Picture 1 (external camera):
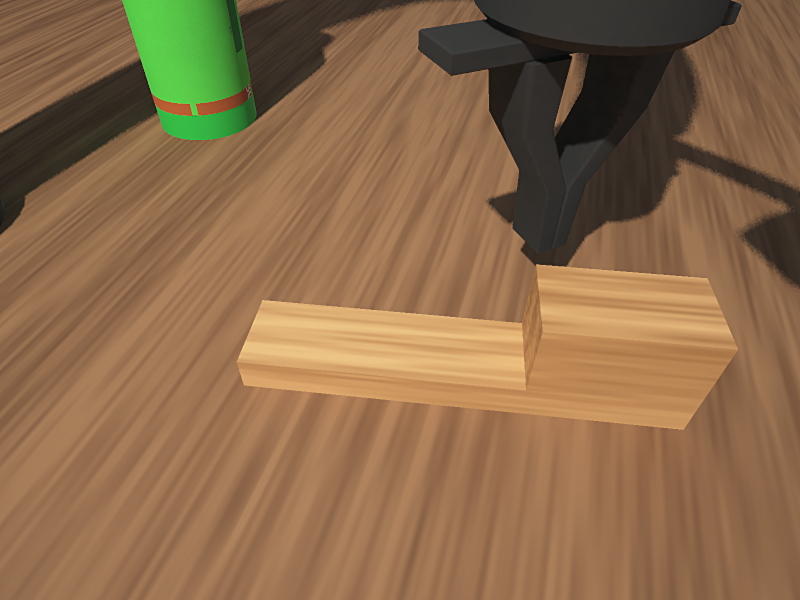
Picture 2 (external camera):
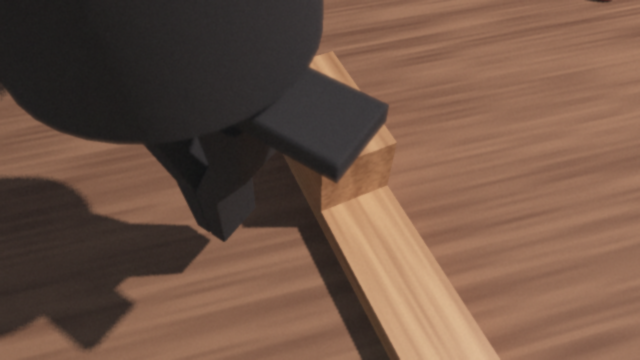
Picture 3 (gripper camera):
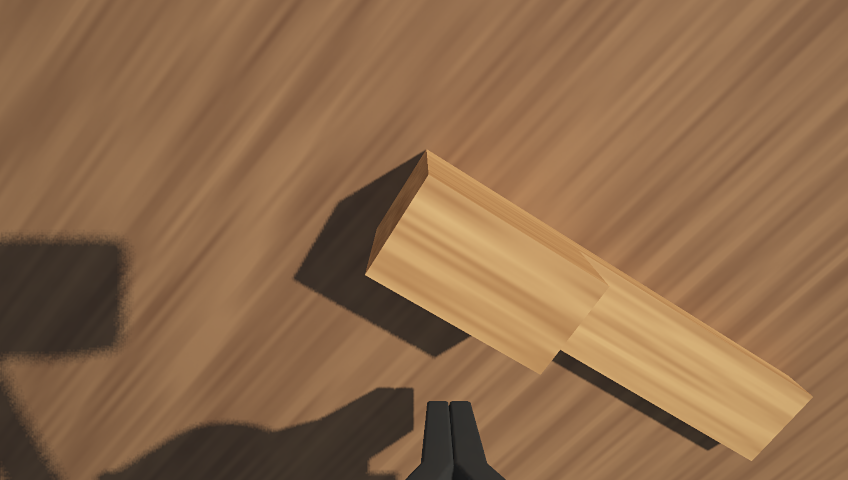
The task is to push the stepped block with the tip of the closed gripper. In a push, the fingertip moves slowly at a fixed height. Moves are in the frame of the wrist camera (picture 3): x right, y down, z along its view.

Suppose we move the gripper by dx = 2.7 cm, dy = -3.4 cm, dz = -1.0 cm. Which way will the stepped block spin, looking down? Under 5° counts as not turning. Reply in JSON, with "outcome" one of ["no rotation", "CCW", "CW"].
{"outcome": "no rotation"}
